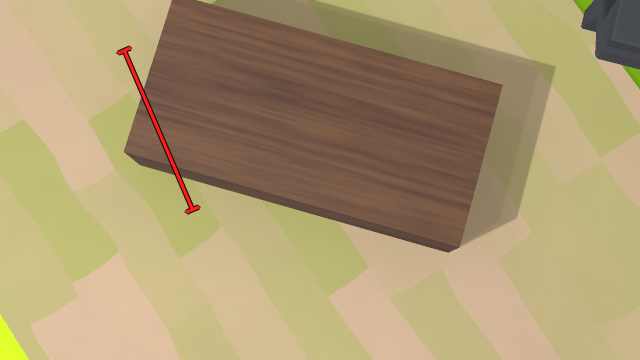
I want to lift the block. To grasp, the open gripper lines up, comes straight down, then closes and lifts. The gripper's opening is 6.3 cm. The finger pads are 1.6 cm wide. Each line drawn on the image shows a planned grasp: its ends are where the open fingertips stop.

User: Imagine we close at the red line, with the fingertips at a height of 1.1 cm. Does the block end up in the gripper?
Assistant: No
